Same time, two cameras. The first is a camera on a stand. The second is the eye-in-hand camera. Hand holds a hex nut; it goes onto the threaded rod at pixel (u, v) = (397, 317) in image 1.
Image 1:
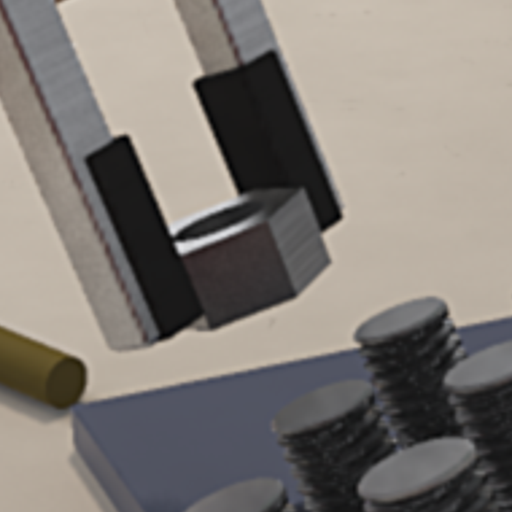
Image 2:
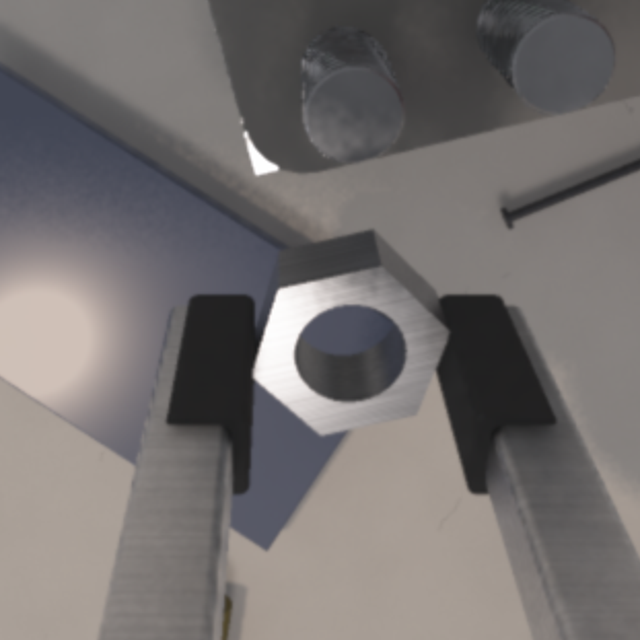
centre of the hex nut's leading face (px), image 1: (248, 296)
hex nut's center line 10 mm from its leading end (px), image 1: (226, 241)
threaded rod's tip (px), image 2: (354, 116)
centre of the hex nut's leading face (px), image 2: (344, 310)
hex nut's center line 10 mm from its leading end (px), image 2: (348, 342)
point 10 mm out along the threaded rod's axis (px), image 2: (359, 138)
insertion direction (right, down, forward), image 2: [0.00, -0.43, 0.90]
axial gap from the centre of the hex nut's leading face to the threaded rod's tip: 7.1 mm
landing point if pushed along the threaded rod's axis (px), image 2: (341, 289)
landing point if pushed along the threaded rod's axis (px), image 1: (264, 335)
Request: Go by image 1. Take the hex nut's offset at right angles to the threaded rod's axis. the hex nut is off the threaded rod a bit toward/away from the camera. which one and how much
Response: away, 21.5 mm
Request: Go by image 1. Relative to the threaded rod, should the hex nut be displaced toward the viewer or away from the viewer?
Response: Toward the viewer
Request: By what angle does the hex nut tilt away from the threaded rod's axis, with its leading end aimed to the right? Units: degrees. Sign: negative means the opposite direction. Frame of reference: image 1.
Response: -1
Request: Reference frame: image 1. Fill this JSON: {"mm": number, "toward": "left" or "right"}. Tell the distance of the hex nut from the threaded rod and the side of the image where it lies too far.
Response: {"mm": 20.7, "toward": "left"}
